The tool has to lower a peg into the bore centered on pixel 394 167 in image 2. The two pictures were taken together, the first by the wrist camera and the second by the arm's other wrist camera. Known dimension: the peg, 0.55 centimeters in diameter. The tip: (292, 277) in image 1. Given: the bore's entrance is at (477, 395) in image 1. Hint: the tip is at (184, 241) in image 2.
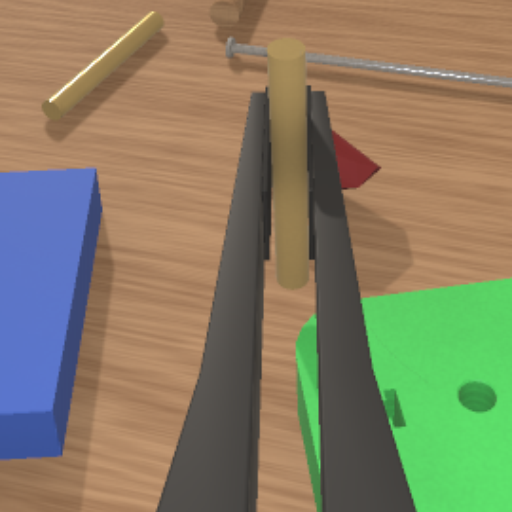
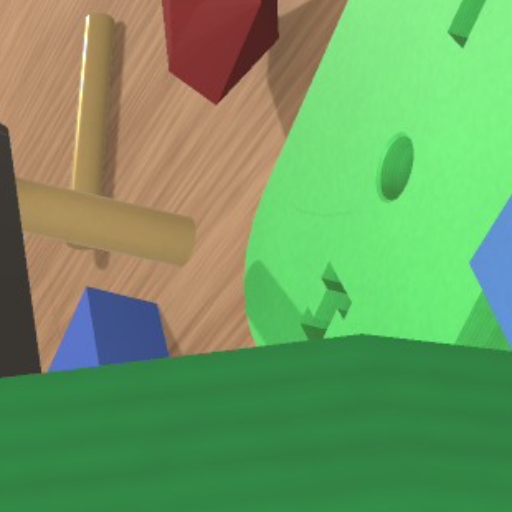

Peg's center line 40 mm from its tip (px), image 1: (287, 82)
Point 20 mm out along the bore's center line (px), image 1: (487, 299)
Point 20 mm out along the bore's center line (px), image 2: (181, 109)
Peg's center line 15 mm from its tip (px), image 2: (54, 212)
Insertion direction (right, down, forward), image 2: [0.95, 0.26, 0.17]
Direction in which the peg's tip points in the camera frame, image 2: [0.95, 0.24, 0.20]
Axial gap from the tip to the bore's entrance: 5.1 mm
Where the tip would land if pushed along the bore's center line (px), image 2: (228, 252)
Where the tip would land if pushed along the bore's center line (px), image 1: (293, 299)

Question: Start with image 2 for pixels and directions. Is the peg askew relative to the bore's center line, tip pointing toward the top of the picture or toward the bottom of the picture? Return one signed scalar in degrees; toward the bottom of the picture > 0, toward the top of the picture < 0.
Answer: -1

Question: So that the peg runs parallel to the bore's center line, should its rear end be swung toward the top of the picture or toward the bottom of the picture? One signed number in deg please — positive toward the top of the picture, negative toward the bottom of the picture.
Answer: 1

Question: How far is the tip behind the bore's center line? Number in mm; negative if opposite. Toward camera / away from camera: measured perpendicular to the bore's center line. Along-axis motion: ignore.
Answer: 32.5

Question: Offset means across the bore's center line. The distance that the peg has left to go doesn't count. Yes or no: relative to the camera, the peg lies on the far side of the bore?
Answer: Yes

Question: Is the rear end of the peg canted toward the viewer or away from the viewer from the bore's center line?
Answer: Toward

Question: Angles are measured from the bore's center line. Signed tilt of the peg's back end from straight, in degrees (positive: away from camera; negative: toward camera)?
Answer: -2°

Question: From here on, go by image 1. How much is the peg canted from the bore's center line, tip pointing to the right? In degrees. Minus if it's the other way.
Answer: 0

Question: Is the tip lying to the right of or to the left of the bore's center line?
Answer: Left

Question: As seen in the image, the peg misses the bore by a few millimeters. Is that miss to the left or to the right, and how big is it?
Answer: To the left, 29.8 mm
